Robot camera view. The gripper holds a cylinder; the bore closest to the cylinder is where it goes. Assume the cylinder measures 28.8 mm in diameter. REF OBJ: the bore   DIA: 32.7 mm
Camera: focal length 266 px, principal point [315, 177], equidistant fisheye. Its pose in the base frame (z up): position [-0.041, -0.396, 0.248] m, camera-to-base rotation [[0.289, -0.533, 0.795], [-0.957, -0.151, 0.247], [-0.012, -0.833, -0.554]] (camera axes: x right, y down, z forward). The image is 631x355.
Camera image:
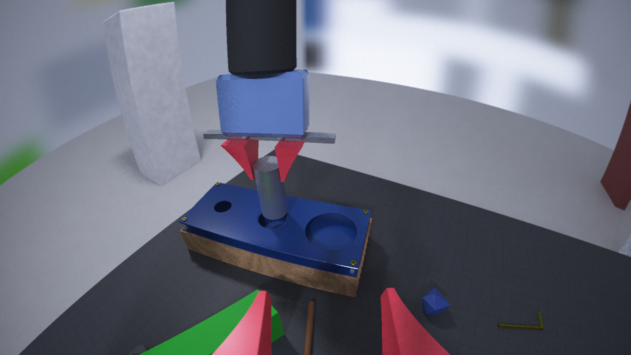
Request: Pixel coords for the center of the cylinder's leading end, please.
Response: [274, 210]

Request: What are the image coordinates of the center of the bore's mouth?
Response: [272, 218]

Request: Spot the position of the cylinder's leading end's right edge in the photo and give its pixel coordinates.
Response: [287, 208]

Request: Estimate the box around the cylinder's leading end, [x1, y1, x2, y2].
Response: [261, 202, 287, 219]

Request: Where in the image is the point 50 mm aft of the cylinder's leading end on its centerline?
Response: [268, 173]

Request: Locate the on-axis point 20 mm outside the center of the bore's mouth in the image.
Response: [270, 204]

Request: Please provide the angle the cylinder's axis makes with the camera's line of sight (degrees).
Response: 49 deg

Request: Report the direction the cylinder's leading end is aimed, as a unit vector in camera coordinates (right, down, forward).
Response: [0.02, 0.82, 0.57]

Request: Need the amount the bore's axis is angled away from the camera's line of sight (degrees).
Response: 48 deg

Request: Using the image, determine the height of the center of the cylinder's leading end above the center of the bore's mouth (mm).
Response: 8 mm

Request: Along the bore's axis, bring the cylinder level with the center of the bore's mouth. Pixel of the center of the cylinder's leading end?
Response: [275, 216]

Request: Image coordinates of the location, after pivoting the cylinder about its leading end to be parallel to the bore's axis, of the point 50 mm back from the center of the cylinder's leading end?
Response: [269, 173]

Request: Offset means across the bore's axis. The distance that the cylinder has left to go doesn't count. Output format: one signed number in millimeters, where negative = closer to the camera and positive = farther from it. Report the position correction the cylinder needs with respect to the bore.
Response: -3

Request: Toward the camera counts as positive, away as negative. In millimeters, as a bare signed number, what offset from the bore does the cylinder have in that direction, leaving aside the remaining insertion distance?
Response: -3

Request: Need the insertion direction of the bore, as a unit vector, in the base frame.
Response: [0.00, 0.00, -1.00]

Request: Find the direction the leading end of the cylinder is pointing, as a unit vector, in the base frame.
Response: [0.03, 0.00, -1.00]

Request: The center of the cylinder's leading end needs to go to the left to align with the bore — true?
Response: yes

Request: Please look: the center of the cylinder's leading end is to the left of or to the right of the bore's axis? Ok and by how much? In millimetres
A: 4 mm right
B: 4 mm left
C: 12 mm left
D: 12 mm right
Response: A

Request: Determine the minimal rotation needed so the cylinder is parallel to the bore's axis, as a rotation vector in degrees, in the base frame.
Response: [0, 2, 0]
